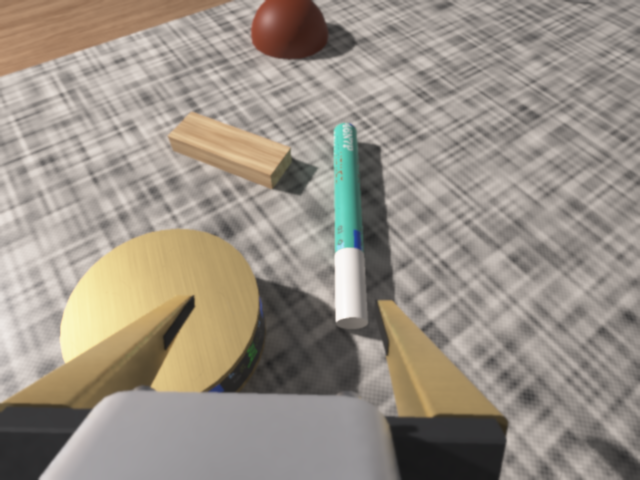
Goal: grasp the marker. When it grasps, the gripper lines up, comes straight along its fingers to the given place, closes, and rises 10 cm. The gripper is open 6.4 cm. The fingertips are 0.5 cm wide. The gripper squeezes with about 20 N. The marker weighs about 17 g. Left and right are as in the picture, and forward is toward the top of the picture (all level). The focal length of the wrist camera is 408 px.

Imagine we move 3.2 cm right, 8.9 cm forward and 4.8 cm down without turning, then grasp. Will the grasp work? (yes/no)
no

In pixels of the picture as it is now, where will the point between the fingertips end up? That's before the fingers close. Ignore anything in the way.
(352, 194)

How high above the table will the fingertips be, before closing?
2.2 cm
